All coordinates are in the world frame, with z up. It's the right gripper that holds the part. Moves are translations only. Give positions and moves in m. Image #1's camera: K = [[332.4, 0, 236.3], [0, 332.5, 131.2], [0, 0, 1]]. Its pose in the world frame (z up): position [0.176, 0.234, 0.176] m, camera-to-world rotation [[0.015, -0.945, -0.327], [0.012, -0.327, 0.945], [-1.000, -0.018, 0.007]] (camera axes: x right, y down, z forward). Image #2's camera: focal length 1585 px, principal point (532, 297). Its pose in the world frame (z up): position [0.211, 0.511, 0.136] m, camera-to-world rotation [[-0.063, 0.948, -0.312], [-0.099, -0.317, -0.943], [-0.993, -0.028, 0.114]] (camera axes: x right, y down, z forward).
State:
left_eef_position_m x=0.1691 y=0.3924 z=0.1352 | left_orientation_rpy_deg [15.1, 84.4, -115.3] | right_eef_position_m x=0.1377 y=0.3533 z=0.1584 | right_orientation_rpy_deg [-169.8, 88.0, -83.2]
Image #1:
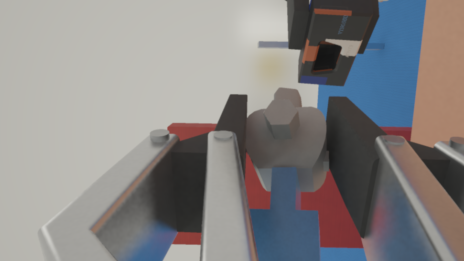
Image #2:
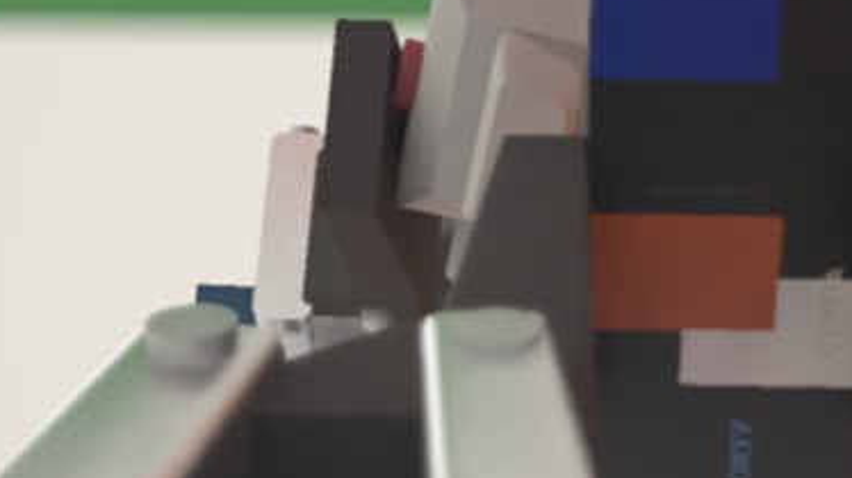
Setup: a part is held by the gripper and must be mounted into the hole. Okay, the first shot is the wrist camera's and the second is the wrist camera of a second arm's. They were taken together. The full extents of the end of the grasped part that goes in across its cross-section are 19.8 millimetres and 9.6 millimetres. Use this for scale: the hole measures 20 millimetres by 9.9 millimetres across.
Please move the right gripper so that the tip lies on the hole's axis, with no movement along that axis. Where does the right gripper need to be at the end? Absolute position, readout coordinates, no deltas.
x=0.1313 y=0.3566 z=0.1414
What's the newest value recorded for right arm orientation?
[-169.8, 88.0, -83.2]
